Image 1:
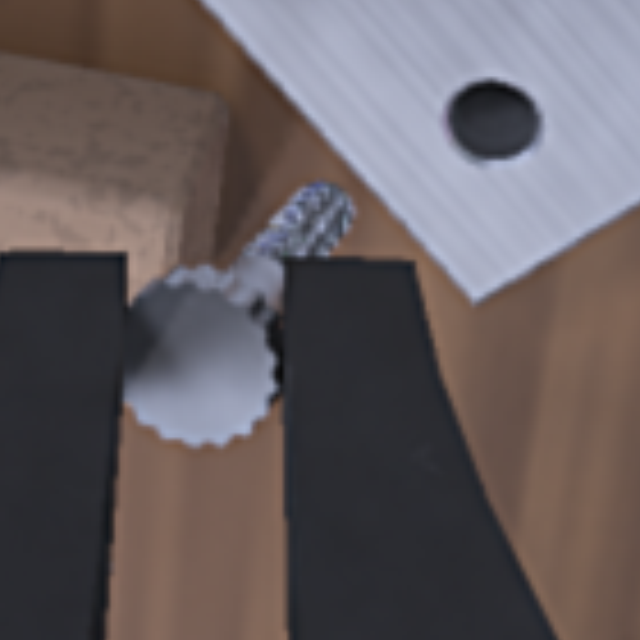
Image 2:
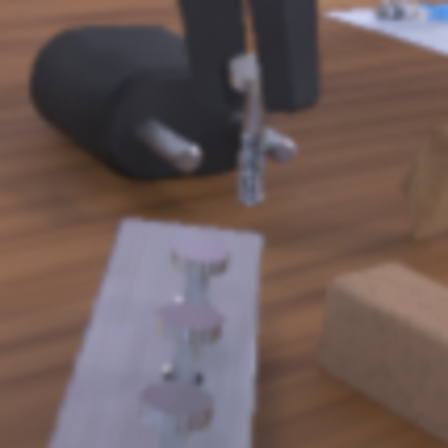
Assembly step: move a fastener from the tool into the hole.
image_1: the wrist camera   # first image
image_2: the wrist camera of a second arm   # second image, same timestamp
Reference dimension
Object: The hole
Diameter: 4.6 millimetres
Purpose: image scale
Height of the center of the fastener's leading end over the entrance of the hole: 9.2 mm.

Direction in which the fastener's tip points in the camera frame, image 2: [0.00, 0.81, 0.58]
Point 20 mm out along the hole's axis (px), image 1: (441, 348)
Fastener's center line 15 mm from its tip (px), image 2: (256, 98)
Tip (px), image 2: (249, 199)
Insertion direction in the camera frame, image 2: [-0.07, 0.92, 0.39]
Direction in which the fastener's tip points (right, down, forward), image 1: [0.30, -0.29, 0.91]
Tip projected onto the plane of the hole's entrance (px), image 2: (242, 264)
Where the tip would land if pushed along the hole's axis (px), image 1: (355, 116)

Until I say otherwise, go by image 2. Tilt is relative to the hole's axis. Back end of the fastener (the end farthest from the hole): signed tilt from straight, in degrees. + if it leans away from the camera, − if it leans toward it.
-13°

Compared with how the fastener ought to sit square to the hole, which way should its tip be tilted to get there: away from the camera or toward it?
Toward it
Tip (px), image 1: (324, 209)

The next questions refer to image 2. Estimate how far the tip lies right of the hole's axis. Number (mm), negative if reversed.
5.4

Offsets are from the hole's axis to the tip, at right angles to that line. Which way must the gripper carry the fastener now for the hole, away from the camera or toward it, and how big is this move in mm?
Away from the camera, 4.4 mm.

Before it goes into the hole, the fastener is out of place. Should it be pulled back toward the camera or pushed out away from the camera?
Pushed out
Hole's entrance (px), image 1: (492, 124)
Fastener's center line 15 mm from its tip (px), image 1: (226, 324)
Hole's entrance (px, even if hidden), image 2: (203, 247)
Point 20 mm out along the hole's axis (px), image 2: (218, 106)

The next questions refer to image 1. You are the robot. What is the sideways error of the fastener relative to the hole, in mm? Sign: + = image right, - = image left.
-6.7 mm

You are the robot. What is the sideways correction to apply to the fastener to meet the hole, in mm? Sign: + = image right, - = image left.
+6.7 mm
